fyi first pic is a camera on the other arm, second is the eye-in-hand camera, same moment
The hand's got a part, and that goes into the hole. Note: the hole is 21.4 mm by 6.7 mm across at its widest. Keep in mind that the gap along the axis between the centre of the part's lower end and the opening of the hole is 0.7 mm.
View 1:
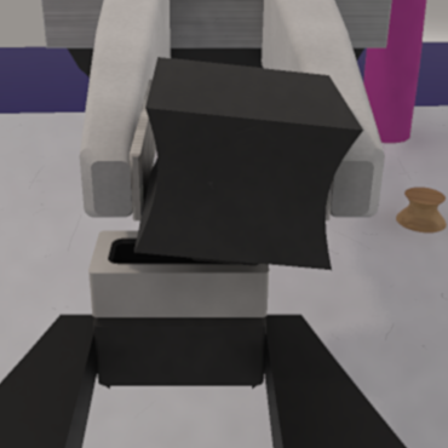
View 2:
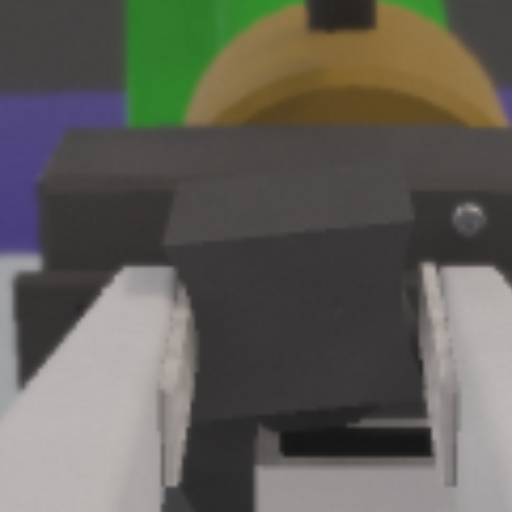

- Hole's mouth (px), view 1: (180, 250)
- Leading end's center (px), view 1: (224, 258)
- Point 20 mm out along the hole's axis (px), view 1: (178, 135)
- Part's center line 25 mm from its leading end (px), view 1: (246, 107)
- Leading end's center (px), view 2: (315, 424)
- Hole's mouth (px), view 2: (376, 442)
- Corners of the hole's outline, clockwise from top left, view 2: (284, 430), (466, 430), (471, 454), (283, 455)
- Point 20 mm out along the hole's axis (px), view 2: (379, 279)
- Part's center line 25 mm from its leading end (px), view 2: (291, 222)
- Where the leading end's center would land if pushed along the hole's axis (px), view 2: (315, 430)
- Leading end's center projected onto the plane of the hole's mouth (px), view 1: (224, 262)

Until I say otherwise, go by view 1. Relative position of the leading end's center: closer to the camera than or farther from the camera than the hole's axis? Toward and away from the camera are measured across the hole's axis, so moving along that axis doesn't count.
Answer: Closer

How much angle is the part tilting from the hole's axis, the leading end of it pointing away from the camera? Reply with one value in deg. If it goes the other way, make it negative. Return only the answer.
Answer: 0

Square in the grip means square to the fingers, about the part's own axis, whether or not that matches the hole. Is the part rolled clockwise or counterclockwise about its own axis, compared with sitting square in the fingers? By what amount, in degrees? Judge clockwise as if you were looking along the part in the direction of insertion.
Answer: 0 deg

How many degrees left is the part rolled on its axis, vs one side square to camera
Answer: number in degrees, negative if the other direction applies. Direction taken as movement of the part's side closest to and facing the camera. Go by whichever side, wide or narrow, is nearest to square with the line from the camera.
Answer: -6

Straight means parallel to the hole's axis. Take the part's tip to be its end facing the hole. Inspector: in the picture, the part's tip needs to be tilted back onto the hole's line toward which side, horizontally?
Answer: Right

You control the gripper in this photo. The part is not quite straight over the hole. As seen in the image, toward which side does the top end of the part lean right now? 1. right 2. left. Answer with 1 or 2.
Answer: 1

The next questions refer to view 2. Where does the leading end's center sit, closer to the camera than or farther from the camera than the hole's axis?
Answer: Farther

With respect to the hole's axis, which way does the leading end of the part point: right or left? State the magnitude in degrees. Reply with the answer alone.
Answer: Right, 6 deg
